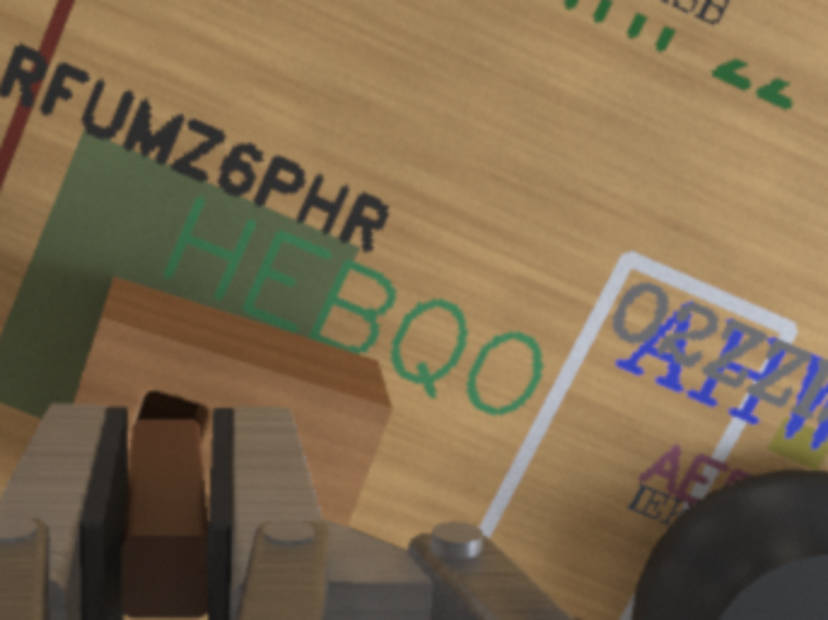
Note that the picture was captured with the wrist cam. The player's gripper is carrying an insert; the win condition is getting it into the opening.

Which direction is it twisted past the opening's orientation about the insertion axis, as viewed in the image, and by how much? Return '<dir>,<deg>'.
counterclockwise,17
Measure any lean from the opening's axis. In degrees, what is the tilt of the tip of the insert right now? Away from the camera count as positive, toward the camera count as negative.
+5°
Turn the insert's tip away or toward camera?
toward
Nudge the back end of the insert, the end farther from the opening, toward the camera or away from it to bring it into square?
Away from it
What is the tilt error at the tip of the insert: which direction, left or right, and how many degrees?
Left, 2°
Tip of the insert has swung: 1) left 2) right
1
